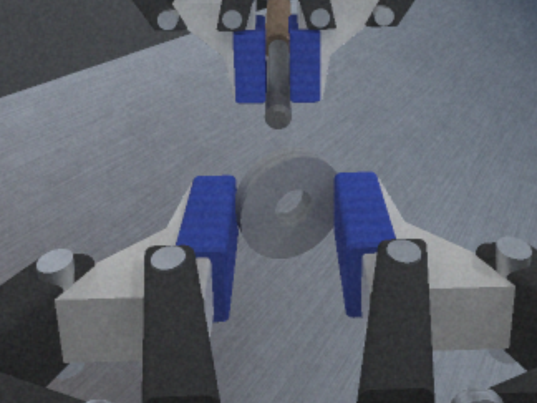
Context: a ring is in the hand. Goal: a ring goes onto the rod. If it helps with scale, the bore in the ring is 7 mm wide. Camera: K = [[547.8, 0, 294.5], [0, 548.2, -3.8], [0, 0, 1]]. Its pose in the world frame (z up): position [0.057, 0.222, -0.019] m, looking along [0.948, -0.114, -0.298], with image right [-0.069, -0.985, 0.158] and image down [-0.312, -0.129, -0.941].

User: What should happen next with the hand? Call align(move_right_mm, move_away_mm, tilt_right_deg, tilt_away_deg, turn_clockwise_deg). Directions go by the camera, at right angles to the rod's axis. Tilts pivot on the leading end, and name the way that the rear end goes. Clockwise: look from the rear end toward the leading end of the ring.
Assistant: align(-1.3, 1.0, -21, 1, 0)

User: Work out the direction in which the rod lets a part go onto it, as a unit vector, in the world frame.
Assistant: [1.00, -0.05, -0.07]

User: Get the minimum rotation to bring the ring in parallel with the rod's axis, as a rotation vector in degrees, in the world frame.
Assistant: [-2, -4, -21]

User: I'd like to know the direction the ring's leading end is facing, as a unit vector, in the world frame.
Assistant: [0.94, 0.30, -0.14]

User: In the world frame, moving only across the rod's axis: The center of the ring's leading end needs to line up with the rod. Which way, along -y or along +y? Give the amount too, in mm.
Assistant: 1.2 mm +y

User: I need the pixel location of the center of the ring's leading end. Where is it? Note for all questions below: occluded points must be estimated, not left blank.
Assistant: [284, 195]

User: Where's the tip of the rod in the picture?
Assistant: [278, 119]

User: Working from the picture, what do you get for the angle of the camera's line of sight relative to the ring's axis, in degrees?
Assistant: 38

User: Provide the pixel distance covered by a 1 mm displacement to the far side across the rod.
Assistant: 3.9

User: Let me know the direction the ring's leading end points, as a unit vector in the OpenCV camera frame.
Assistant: [-0.39, -0.20, 0.90]

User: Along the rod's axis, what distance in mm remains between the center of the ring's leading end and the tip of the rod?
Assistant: 32.0 mm

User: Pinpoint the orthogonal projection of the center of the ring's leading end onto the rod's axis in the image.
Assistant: [277, 200]

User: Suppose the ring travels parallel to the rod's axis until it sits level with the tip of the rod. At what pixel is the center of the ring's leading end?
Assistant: [283, 115]

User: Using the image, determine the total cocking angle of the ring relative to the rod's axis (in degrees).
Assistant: 21
